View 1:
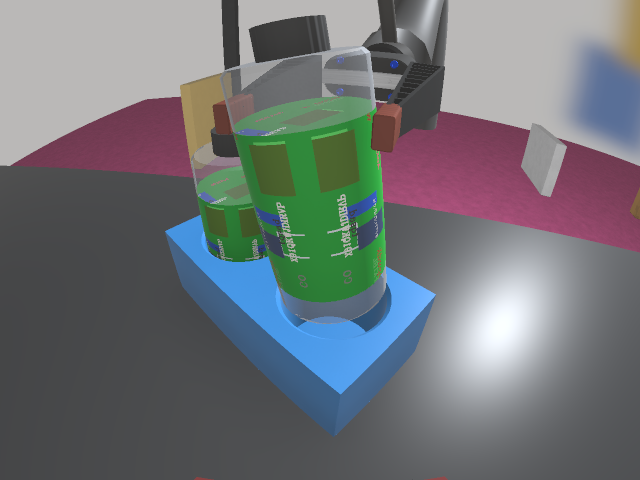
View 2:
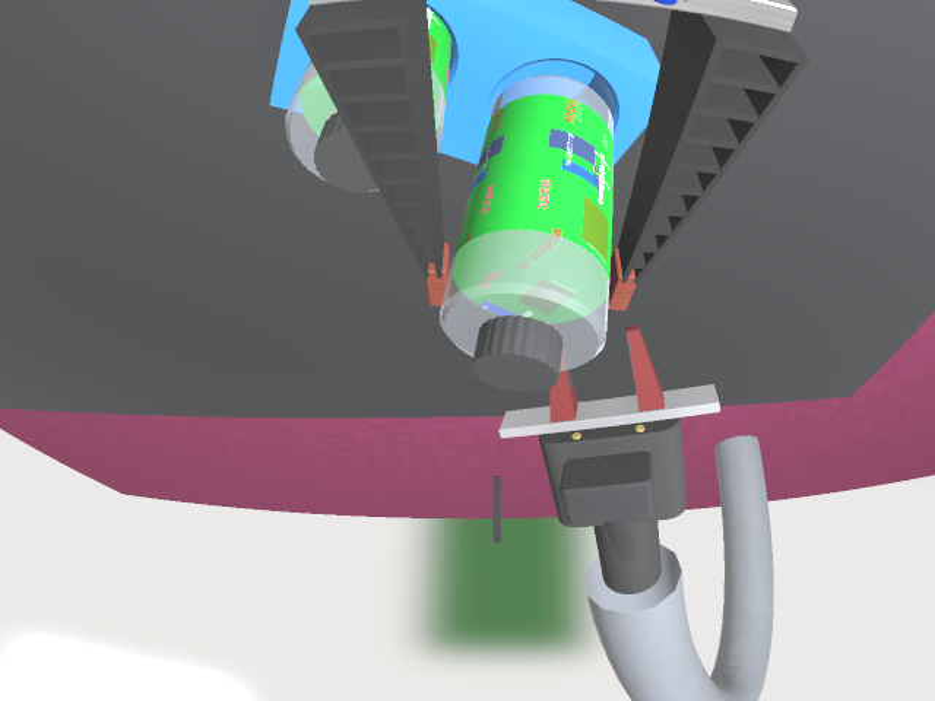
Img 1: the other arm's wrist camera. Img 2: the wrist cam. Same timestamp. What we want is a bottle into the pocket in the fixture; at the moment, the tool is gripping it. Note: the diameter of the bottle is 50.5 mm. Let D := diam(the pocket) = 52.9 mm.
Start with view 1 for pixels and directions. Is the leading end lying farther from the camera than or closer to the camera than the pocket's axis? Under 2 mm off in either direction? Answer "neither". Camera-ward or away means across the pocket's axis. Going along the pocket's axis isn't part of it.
neither
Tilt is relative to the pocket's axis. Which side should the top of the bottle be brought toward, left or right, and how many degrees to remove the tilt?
Right, 10°
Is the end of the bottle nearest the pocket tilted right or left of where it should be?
right
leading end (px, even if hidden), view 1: [333, 285]
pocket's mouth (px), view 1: [334, 293]
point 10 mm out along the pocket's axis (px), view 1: [335, 278]
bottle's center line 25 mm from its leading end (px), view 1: [326, 243]
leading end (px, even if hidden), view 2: [552, 122]
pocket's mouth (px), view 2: [552, 116]
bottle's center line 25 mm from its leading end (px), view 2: [547, 161]
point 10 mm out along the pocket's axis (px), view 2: [554, 129]
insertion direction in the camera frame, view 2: [0.03, -0.87, 0.50]
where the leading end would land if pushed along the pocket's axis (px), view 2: [551, 116]
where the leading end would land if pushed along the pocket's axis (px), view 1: [332, 293]
